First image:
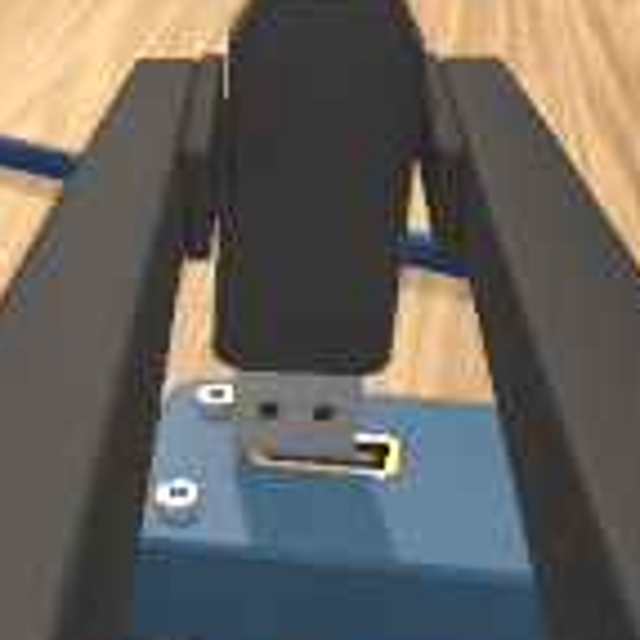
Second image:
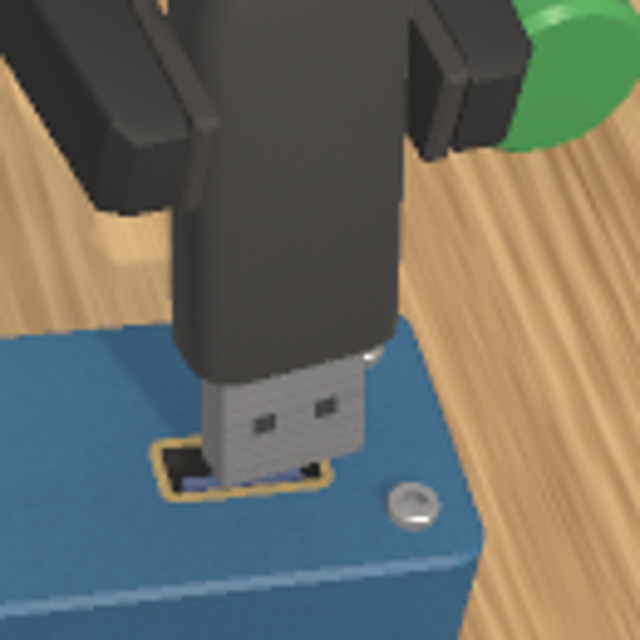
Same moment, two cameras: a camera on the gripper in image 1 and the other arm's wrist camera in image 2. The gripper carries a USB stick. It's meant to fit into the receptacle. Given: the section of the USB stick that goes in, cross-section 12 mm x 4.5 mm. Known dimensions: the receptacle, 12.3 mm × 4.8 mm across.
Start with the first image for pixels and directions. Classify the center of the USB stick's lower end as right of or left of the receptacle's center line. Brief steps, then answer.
Bottom at (292, 440), receptacle at (325, 451)
Gap along the axis ≈ 0.8 mm
Pushed straight in, it lands at (292, 448)
Its miss has a component of 33.3 px left
Scale that way ≈ 10.21 px/mm
Offset = 33.3 / 10.21 = 3.3 mm
So: left

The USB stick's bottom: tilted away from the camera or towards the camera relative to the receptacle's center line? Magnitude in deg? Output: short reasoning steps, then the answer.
Bottom at (292, 440)
30 mm back along its center line: (315, 185)
If it were straight, that would be at (295, 158)
The difference has a component of 22.2 px towards the camera
At about 4.48 px/mm, that's 22.2 / 4.48 = 5.0 mm
Its rear end leans asin(5.0 / 30) = 10° that way, so its bottom points away from the camera
So: 10° away

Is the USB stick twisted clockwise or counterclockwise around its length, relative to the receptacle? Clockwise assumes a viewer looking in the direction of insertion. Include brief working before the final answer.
Across its bottom, its midline runs from (231, 437) to (353, 443)
Matched to the receptacle, that would run from (232, 431) to (353, 450)
So it's rolled about 9° counterclockwise
So: counterclockwise

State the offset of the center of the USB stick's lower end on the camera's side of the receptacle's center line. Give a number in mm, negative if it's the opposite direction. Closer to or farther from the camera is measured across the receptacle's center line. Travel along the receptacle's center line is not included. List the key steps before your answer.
The first image: bottom at (292, 440), receptacle at (325, 451)
The second image: bottom at (283, 453), receptacle at (241, 464)
Let g be the gap along the axis, d the offset away from the first image's camera, and s the offset to the right in the first image
s ≈ -3.3 mm
In the first image it looks 0.9 mm out along the axis: 0.83 g + 0.55 d + 0.01 s = 0.9
In the second image it looks 1.4 mm out along the axis: 0.66 g - 0.65 d - 0.37 s = 1.4
Solving: g = 0.8 mm, d = 0.5 mm
So: -0.5

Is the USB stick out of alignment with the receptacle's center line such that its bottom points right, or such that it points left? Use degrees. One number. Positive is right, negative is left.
-3

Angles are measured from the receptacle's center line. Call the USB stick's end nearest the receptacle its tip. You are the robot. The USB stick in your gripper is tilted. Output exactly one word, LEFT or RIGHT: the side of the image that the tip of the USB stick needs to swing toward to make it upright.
RIGHT

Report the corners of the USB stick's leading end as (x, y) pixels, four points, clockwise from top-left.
(232, 421), (353, 427), (354, 460), (230, 454)

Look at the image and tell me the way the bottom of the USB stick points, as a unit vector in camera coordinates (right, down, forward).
[-0.08, 0.89, 0.45]

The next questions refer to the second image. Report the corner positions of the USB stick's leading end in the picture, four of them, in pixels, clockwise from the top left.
(201, 455), (341, 417), (364, 451), (223, 490)

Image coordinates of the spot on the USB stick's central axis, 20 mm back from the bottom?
(285, 253)

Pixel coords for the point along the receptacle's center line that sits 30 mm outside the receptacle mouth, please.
(291, 195)

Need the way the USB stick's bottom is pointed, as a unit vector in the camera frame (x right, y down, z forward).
[0.00, 0.74, 0.67]

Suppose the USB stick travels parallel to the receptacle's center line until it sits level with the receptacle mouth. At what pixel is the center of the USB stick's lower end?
(281, 460)

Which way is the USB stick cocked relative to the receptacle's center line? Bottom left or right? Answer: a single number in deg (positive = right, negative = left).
8

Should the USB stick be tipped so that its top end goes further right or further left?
right
